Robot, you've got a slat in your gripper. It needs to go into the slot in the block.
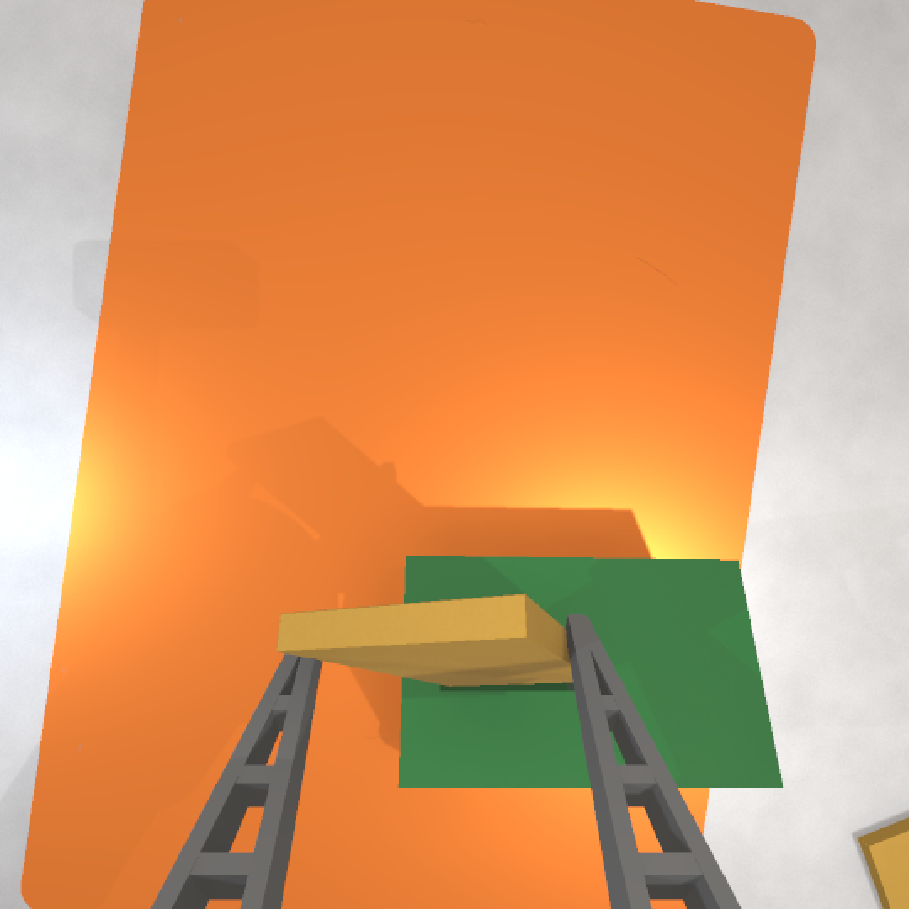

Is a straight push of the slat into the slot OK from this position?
Not yet. Tilt the slat's rear end 23 deg right, pivoting on its leading end. Then guide it straight in.
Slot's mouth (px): (516, 675)
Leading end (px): (521, 672)
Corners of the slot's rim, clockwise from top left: (440, 660), (590, 661), (593, 691), (440, 690)
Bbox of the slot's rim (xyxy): [440, 660, 593, 691]
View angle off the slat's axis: 15 deg
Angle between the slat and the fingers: 65 deg
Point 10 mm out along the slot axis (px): (521, 672)
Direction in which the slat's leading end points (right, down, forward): [0.35, 0.37, 0.86]
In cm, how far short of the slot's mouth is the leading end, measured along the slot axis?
Unclear from nearly end-on: probably 0.00 to 2.10 cm. A side view would settle it.
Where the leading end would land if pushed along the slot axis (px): (516, 675)
